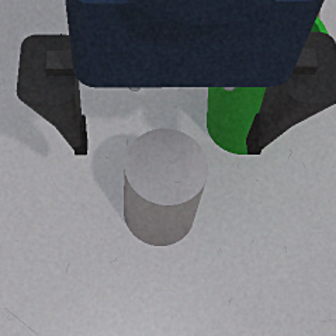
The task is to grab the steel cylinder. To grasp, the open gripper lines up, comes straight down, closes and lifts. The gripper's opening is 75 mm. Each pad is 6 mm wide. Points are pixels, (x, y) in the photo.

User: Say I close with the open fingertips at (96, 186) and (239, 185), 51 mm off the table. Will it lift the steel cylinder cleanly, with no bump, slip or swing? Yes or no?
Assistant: Yes
